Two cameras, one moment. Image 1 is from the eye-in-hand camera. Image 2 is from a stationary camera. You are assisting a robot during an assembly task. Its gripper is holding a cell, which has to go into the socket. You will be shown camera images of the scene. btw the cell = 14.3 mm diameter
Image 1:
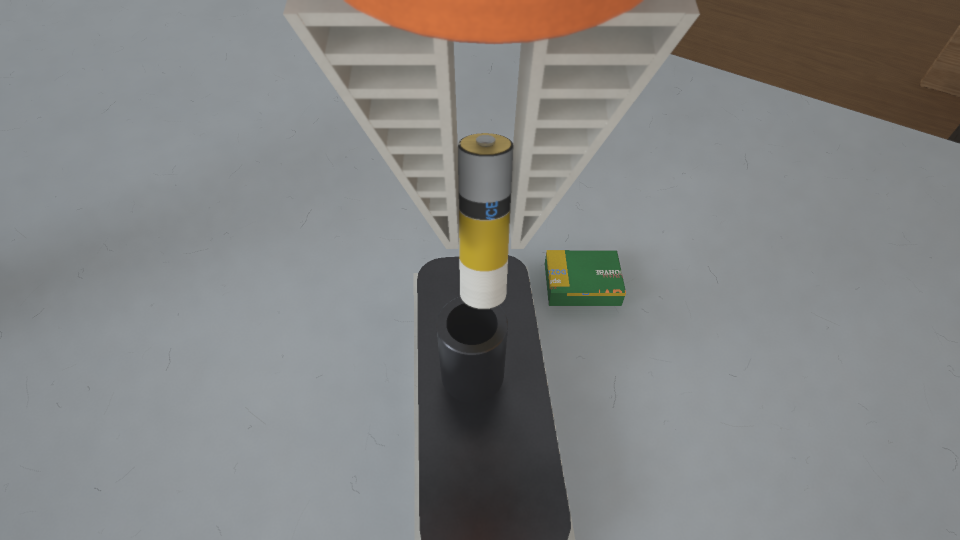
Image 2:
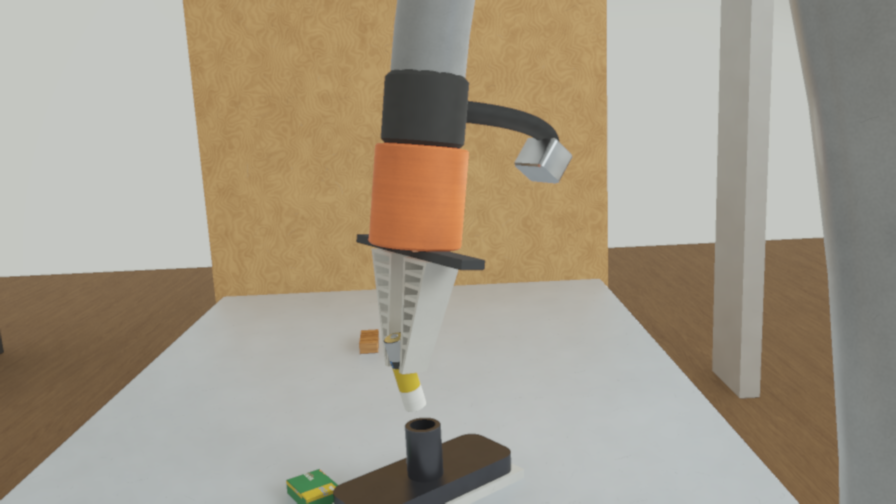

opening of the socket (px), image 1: [472, 322]
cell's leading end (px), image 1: [483, 294]
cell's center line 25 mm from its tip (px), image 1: [484, 226]
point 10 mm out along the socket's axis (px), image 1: [471, 304]
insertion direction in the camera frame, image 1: [0.00, 0.63, 0.78]
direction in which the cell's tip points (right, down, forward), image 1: [-0.01, 0.80, 0.60]
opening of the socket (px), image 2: [422, 424]
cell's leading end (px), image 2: [415, 406]
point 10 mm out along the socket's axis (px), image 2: [421, 409]
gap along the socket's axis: 12.1 mm
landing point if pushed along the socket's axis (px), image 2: [416, 423]
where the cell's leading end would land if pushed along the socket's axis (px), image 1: [482, 316]
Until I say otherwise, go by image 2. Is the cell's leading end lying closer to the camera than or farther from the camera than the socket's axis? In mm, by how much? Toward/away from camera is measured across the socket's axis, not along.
1.7 mm farther
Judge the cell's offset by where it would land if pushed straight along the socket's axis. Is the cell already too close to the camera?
No
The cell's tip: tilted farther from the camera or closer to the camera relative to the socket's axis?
farther
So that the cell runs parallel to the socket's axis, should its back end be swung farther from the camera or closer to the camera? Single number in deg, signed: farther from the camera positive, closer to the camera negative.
7.1
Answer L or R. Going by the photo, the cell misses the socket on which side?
L
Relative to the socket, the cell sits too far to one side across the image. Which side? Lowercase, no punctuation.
left
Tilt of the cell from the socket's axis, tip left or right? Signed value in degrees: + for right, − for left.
12.0
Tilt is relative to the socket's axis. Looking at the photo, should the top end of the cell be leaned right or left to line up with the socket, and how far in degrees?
Right, 12.0°
